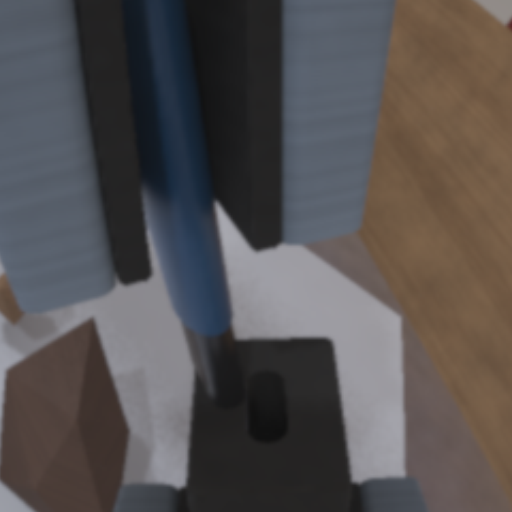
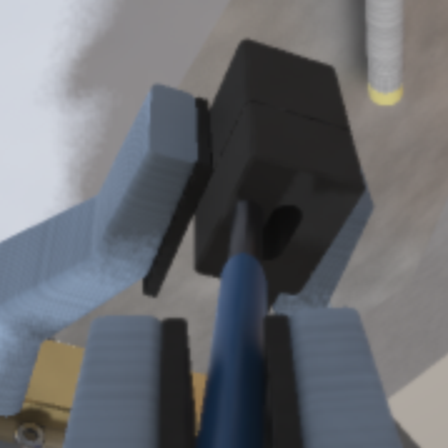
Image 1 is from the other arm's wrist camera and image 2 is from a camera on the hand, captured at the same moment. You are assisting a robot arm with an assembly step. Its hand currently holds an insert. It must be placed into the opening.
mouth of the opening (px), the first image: [266, 405]
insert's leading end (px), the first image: [219, 378]
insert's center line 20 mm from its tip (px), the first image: [170, 172]
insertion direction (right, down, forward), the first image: [0.00, 0.77, 0.64]
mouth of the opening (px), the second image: [277, 233]
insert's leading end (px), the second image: [248, 229]
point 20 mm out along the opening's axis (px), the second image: [294, 383]
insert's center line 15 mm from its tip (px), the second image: [239, 338]
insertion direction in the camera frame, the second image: [-0.06, -0.57, 0.82]
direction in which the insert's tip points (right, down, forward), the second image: [0.05, -0.54, 0.84]
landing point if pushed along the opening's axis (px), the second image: [247, 215]
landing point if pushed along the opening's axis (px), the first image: [220, 394]
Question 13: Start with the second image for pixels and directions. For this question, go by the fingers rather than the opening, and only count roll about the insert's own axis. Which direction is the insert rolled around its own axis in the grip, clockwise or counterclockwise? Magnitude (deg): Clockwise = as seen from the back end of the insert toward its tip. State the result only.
0°
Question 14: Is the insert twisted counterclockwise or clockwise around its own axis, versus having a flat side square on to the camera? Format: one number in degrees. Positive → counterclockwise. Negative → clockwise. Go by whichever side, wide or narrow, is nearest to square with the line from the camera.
4
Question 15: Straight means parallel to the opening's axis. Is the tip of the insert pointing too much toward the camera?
No
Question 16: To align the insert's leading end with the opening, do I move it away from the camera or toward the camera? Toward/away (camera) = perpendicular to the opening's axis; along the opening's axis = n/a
away
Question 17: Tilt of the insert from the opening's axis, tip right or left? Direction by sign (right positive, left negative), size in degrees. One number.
6
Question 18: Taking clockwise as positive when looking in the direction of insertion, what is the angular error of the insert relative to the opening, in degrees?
-22°
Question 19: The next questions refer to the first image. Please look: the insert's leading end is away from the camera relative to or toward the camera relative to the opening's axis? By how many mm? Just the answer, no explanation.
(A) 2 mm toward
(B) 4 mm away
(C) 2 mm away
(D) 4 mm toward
C
